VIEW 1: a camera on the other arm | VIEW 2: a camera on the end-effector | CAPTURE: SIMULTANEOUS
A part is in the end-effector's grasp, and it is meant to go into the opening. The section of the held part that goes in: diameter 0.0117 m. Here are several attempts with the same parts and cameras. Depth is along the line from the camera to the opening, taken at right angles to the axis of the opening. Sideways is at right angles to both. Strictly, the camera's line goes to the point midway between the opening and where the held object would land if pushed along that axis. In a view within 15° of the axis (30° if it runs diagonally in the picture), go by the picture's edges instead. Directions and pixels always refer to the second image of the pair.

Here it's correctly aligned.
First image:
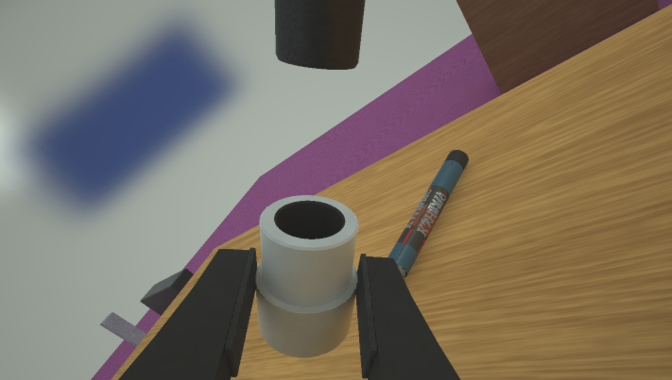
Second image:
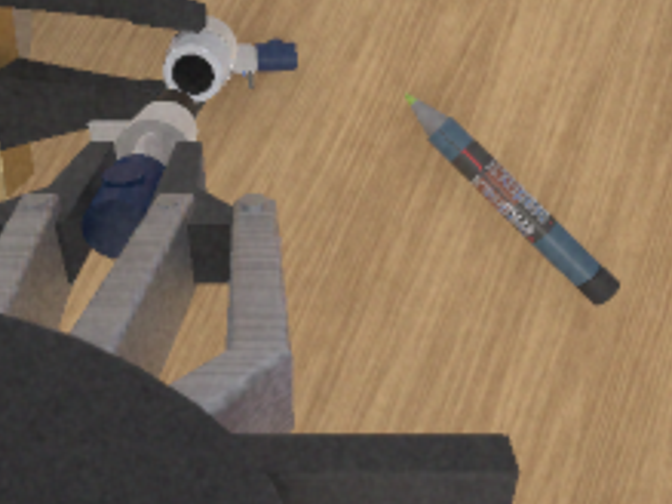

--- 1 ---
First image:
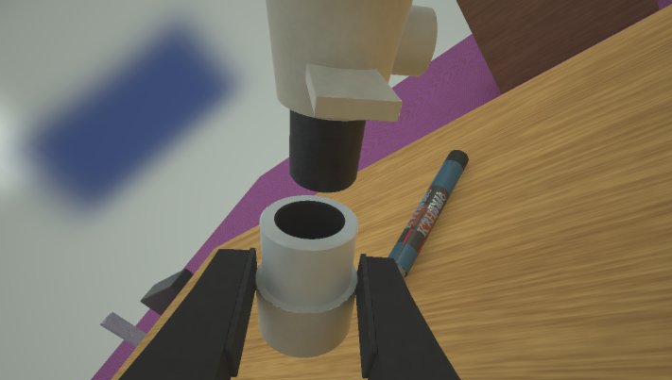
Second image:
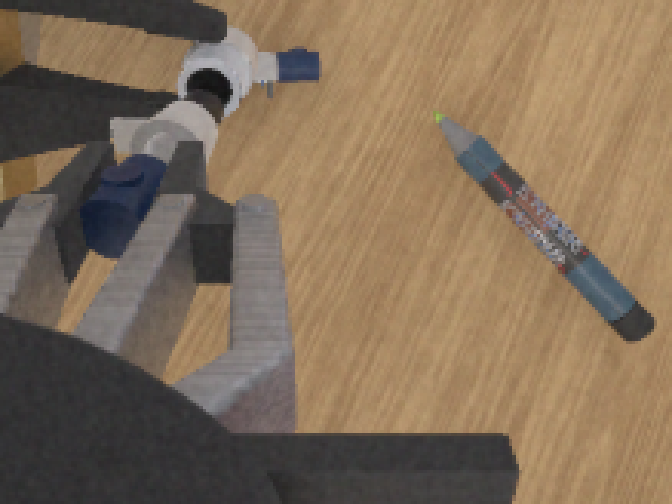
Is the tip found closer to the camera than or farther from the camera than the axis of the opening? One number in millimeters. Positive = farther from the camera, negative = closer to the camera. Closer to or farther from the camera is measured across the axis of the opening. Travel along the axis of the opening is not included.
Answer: 1.7

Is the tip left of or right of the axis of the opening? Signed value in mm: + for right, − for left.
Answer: 0.8

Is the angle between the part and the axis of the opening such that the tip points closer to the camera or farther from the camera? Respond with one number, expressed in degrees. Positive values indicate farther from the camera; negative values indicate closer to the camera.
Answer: -3.2

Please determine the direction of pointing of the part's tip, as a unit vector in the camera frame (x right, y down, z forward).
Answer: [0.15, -0.49, 0.86]

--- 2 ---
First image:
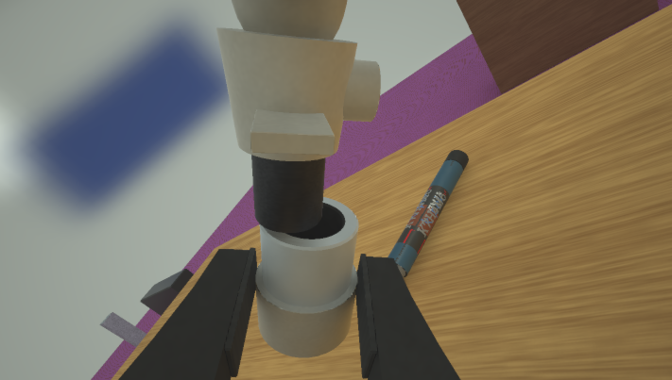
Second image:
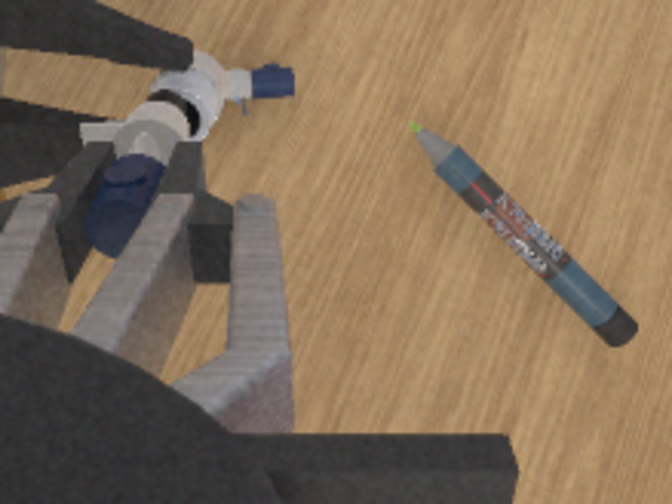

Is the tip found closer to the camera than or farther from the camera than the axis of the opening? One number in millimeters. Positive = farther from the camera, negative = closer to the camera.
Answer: -2.4

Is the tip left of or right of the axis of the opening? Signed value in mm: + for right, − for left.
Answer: -3.9

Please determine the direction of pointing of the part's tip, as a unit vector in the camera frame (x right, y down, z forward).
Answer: [-0.06, -0.50, 0.87]

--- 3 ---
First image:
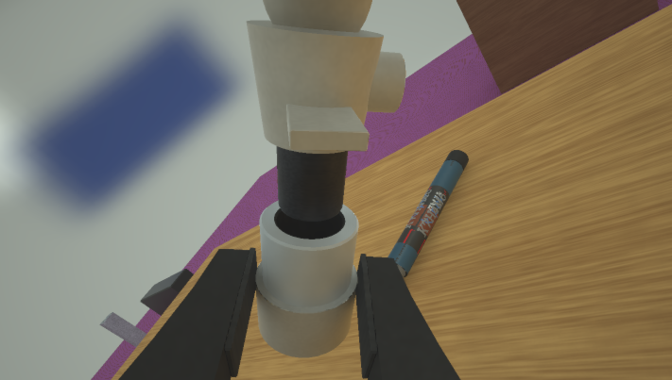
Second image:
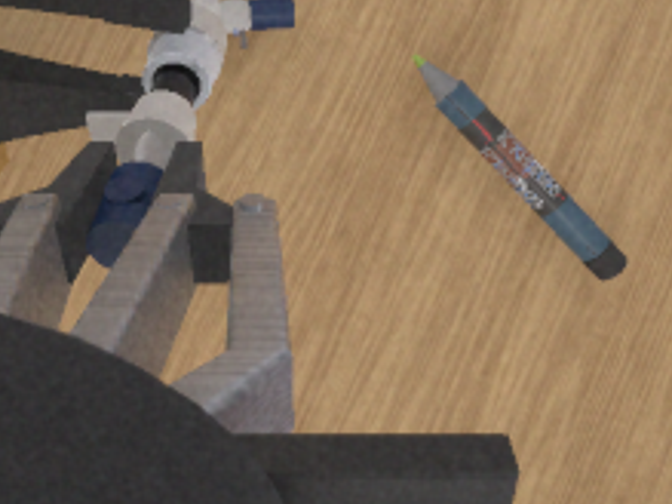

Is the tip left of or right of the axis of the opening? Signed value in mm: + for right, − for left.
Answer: -0.1

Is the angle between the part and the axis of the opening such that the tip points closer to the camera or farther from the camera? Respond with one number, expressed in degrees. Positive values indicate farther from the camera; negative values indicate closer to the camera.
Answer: 0.6

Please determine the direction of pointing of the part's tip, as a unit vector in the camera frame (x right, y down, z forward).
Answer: [0.00, -0.63, 0.77]

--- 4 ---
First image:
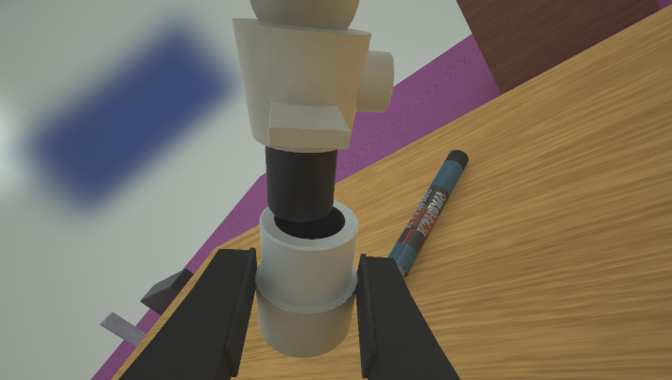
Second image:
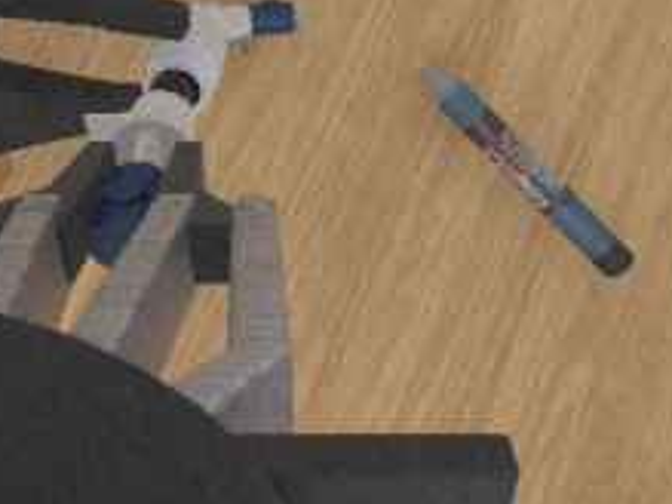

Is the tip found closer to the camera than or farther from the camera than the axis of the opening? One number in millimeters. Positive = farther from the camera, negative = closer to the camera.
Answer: -1.5

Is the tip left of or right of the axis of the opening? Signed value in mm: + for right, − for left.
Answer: -1.1

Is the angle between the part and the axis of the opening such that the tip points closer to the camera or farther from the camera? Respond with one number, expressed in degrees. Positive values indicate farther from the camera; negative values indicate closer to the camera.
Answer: 0.6

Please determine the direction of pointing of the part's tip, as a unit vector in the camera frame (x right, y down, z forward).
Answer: [-0.01, -0.63, 0.78]

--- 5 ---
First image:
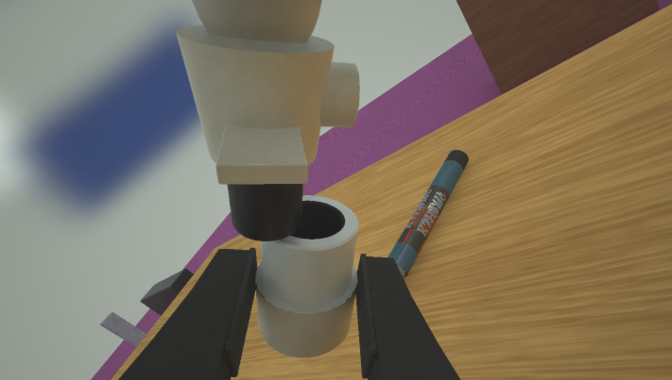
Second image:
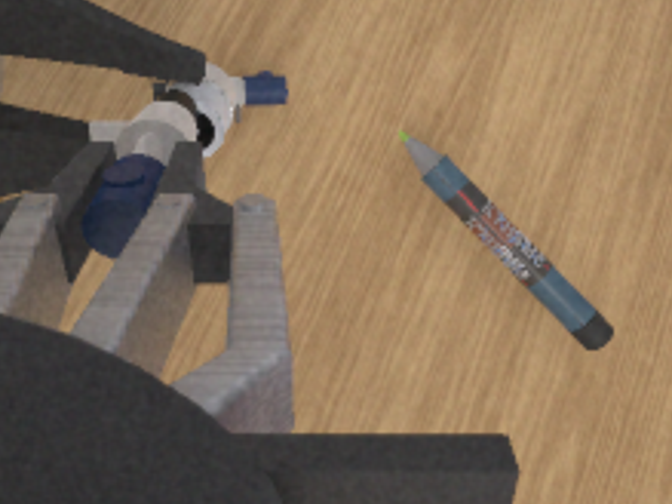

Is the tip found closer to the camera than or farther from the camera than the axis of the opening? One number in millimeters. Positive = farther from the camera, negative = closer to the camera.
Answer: -6.1

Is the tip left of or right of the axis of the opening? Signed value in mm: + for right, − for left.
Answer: -5.6

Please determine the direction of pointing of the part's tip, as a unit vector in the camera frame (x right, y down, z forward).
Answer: [0.00, -0.50, 0.87]
